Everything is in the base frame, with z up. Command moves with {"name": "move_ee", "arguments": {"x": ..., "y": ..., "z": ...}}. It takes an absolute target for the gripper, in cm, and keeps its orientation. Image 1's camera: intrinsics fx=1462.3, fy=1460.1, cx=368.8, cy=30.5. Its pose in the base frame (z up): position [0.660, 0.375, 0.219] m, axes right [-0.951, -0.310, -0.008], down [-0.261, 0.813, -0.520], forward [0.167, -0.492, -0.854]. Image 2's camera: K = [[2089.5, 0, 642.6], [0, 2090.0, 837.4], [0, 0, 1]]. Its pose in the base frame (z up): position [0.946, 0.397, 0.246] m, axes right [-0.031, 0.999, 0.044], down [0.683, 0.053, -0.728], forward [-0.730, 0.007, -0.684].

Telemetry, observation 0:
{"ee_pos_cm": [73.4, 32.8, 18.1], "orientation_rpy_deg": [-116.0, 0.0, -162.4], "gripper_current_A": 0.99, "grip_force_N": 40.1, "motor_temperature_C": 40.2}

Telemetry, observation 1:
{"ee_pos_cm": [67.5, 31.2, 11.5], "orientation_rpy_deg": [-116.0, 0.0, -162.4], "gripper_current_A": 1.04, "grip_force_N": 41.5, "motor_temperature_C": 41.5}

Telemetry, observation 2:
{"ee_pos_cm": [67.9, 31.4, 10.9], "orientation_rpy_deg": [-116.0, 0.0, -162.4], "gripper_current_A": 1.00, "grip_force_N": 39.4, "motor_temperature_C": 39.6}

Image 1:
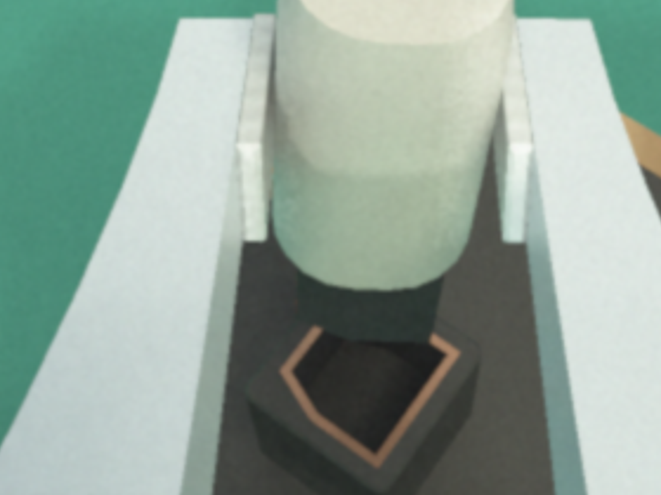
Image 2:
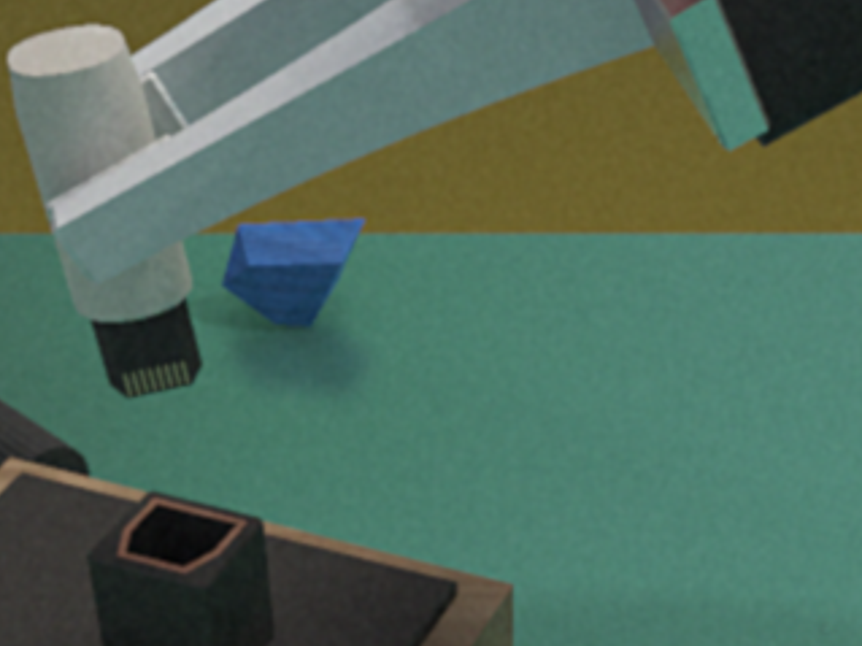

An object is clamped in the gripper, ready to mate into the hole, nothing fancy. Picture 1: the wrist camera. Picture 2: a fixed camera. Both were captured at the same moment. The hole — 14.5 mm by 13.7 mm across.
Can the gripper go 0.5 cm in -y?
{"name": "move_ee", "arguments": {"x": 67.9, "y": 30.9, "z": 10.9}}
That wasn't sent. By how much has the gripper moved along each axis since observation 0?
[-5.5, -1.4, -7.2]
